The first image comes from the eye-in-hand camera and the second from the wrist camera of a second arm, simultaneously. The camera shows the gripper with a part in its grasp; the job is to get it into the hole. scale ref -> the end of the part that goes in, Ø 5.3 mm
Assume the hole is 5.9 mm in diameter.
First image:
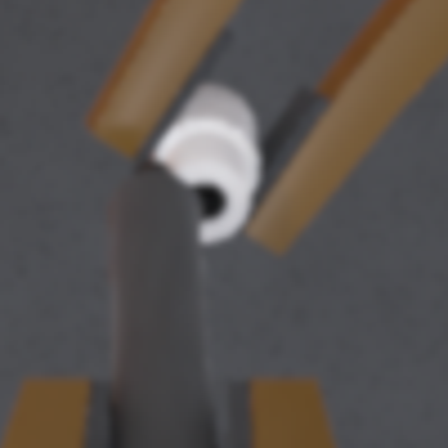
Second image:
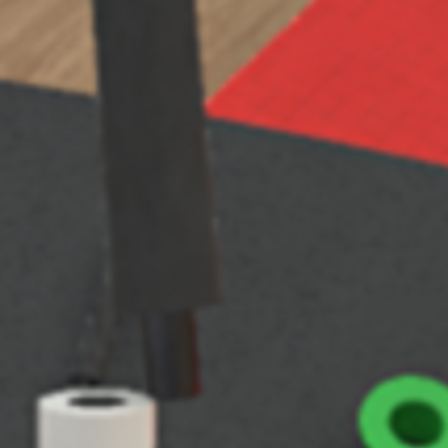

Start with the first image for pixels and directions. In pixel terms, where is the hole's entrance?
(205, 201)

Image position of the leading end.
(152, 176)

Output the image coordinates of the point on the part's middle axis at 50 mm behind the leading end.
(163, 412)

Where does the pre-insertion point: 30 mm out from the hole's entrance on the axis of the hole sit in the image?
(205, 315)

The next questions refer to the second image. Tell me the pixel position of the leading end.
(173, 396)

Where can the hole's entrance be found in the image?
(96, 401)

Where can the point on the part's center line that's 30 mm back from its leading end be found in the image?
(150, 88)

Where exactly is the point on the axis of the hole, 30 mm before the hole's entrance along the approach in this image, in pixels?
(95, 90)

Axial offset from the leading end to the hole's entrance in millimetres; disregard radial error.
0 mm

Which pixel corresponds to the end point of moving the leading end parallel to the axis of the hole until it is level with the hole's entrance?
(173, 399)

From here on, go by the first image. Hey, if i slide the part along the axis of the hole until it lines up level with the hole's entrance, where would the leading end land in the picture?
(152, 175)

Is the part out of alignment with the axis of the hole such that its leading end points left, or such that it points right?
Left

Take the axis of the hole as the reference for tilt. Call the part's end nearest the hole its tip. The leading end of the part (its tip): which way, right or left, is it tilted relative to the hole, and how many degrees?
Left, 3°

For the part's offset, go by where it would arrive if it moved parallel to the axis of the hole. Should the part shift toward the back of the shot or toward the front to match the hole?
Toward the back

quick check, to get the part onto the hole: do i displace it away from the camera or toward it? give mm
away from the camera, 3 mm

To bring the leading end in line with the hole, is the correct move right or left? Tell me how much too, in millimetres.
Right, 7 mm

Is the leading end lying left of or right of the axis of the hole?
Left

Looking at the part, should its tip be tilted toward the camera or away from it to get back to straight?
away

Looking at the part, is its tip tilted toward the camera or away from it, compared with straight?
toward

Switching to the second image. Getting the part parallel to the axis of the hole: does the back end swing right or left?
Right

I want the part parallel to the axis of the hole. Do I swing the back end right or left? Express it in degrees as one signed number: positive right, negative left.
+4
